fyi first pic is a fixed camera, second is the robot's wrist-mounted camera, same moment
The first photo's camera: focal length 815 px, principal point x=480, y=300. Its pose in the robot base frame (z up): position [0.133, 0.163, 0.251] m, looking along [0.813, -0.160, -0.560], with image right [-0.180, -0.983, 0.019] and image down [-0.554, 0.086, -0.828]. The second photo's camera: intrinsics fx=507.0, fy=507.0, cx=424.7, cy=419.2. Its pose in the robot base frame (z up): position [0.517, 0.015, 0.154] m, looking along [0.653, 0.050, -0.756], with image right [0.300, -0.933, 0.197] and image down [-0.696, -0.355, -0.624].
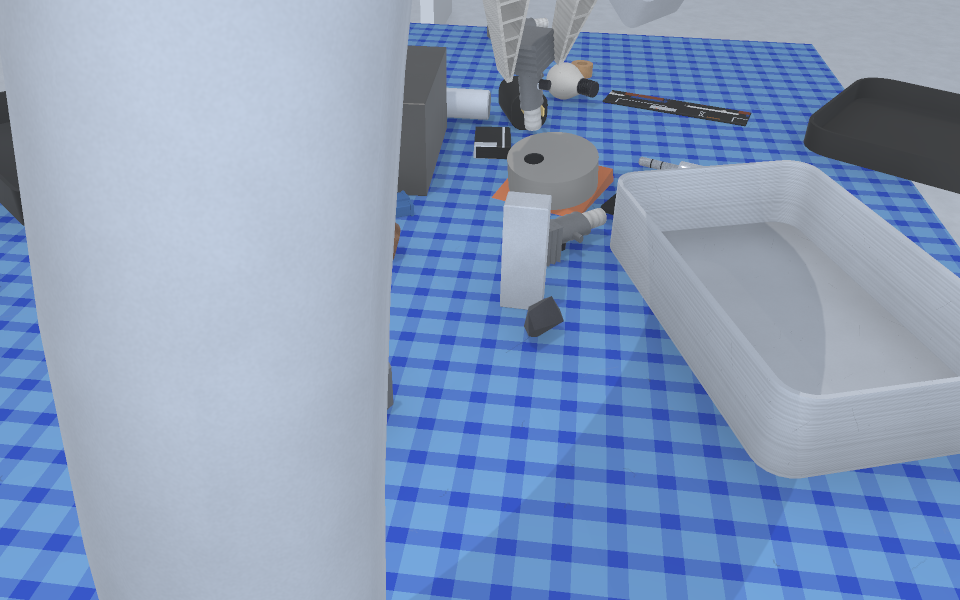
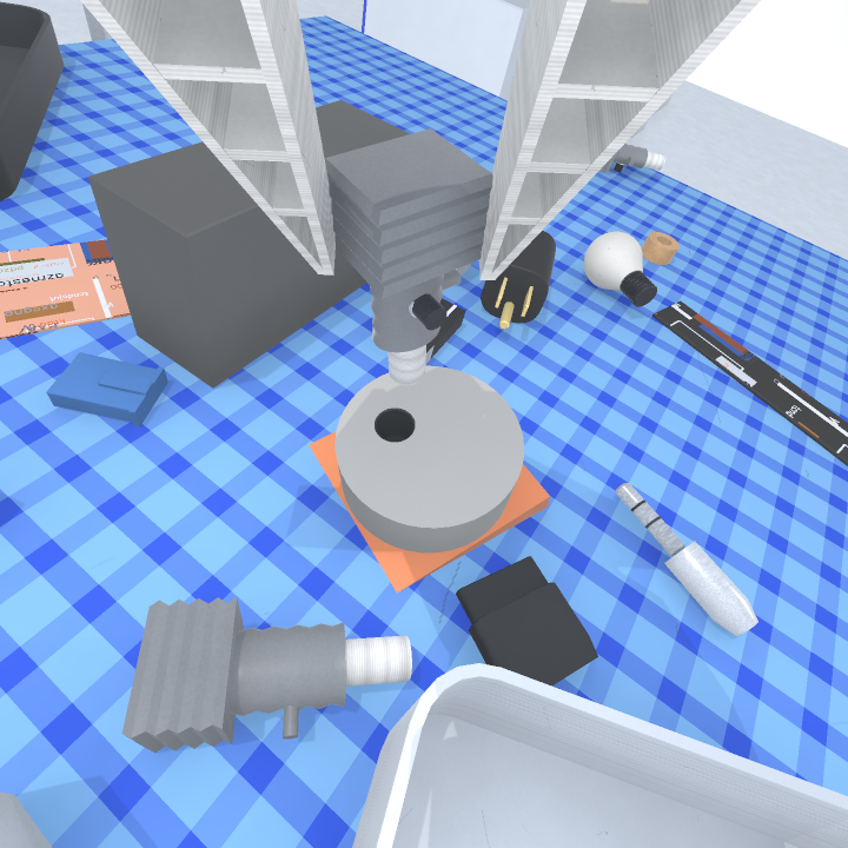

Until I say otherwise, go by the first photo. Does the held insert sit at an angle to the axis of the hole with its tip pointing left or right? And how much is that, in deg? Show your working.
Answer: Tip at x=533, y=126
50 mm back along its center line: x=528, y=55
If it were straight, that would be at x=531, y=55
The difference has a component of 2.5 px left
At about 1.63 px/mm, that's 2.5 / 1.63 = 1.5 mm
Its back end leans asin(1.5 / 50) = 2° that way, so its tip points right
So: 2 deg right
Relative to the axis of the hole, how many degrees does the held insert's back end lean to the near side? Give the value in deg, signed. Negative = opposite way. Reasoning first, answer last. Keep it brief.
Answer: Tip at x=533, y=126
50 mm back along its center line: x=528, y=55
If it were straight, that would be at x=531, y=55
The difference has a component of 1.0 px to the far side
At about 0.76 px/mm, that's 1.0 / 0.76 = 1.3 mm
Its back end leans asin(1.3 / 50) = 1° that way, so its tip points to the near side
So: -1
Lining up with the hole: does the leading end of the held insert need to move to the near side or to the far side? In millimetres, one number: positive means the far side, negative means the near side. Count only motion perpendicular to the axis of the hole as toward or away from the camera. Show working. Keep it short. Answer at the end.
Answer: The first photo: tip at x=533, y=126, hole at x=533, y=158
The second photo: tip at x=407, y=372, hole at x=394, y=424
Let g be the gap along the axis, d the offset away from the first photo's camera, and s the offset to the right in the first photo
s ≈ 0.1 mm
In the first photo it looks 20.7 mm out along the axis: 0.83 g + 0.55 d = 20.7
In the second photo it looks 3.8 mm across the axis (right is positive): 0.55 d + 0.84 s = 3.8
Solving: g = 20.5 mm, d = 6.8 mm
So: -6.8
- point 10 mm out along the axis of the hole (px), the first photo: x=533, y=145
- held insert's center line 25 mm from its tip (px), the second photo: x=407, y=308
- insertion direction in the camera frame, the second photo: [-0.05, 0.56, 0.83]
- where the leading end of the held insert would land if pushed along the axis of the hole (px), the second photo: x=406, y=410
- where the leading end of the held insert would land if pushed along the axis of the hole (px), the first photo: x=533, y=152
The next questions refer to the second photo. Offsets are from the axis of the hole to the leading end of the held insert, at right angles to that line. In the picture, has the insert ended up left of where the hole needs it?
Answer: No
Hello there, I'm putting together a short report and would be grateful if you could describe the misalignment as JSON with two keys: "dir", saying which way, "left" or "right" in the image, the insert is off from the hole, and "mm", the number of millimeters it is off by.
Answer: {"dir": "right", "mm": 3.7}
